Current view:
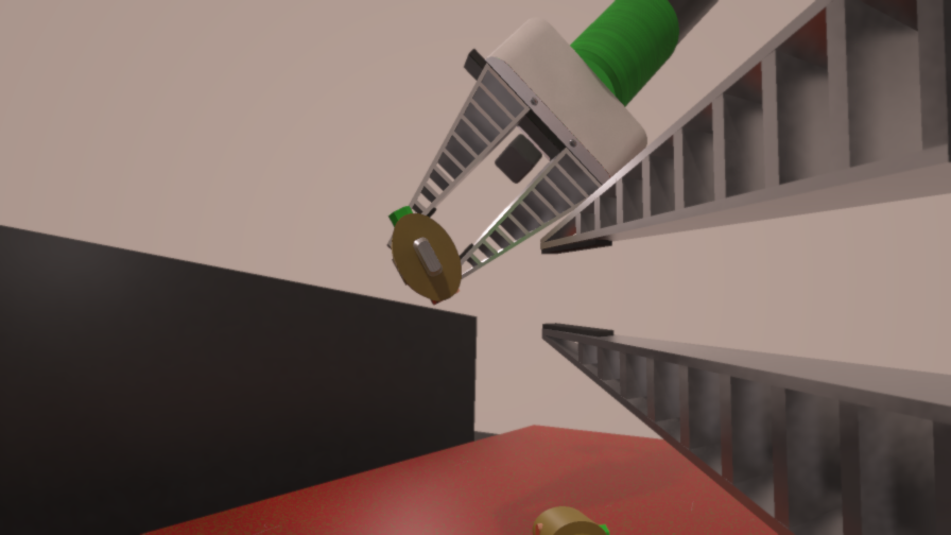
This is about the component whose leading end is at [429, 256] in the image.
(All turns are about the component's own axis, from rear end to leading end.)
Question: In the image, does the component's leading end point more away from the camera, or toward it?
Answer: Toward
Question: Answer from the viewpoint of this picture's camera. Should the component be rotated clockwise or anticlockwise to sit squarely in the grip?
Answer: Anticlockwise
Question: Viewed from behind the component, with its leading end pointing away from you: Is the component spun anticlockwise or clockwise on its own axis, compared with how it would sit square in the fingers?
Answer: Anticlockwise
